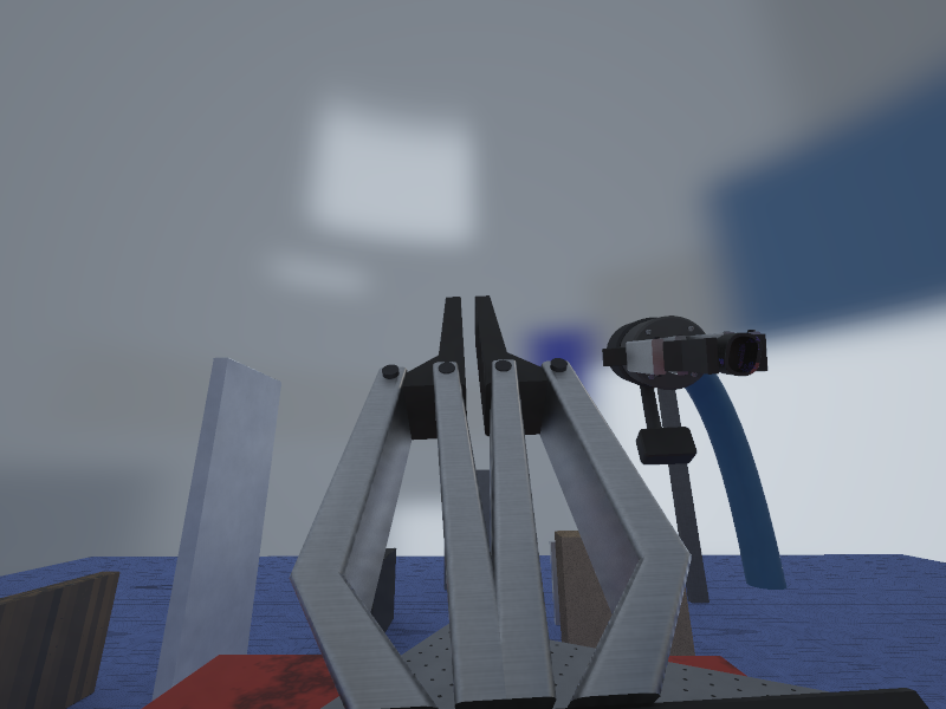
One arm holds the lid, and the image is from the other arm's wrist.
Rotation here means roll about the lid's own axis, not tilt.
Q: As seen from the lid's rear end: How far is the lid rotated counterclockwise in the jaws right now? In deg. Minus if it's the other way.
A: 12

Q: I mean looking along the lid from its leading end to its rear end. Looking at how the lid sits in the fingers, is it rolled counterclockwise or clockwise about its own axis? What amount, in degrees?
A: Clockwise, 12°
